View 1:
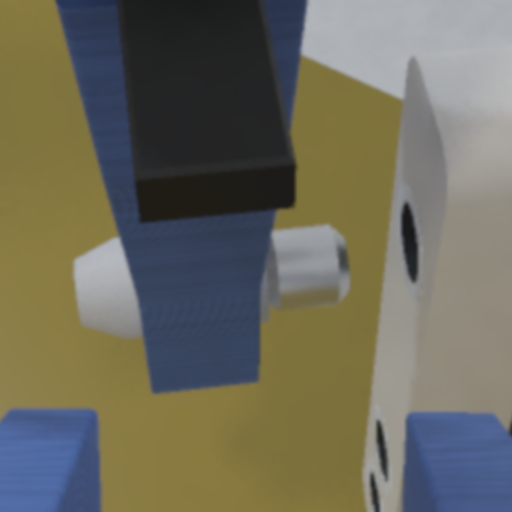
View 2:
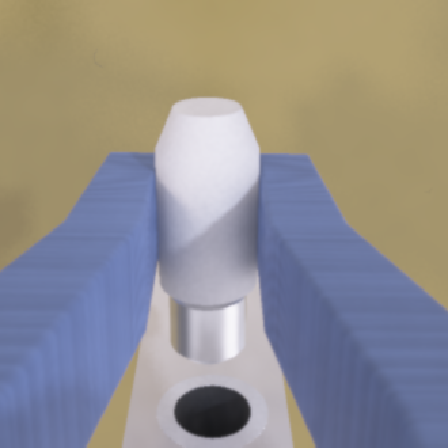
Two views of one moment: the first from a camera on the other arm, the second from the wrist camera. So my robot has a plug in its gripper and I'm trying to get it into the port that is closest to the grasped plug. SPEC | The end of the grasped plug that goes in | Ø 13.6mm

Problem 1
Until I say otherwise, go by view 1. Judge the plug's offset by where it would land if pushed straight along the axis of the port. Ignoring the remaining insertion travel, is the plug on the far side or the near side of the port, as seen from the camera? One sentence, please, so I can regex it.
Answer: It is on the far side.
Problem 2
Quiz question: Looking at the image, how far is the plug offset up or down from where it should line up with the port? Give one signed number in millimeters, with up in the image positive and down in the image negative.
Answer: -2 mm
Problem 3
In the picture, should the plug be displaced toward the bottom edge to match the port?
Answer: No
